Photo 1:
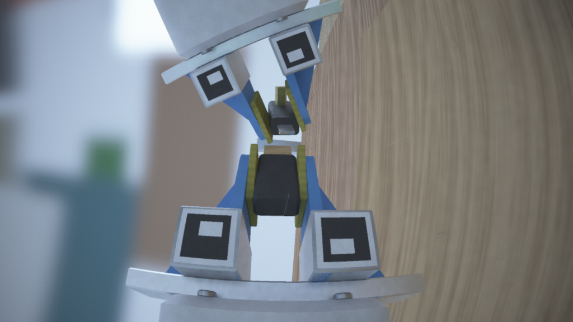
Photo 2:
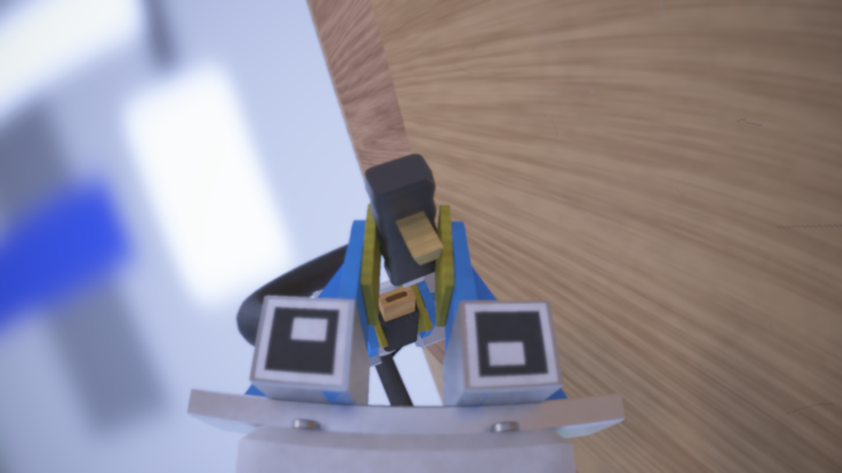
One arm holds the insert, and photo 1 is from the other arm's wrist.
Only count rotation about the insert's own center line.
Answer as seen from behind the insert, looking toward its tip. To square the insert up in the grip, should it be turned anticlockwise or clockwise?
Clockwise

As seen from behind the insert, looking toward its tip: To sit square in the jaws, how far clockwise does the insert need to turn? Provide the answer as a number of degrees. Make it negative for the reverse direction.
22

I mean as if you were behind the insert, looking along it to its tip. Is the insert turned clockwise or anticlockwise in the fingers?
Anticlockwise

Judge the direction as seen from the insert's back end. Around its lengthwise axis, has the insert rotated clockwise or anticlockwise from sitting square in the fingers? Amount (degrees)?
Anticlockwise, 22 deg
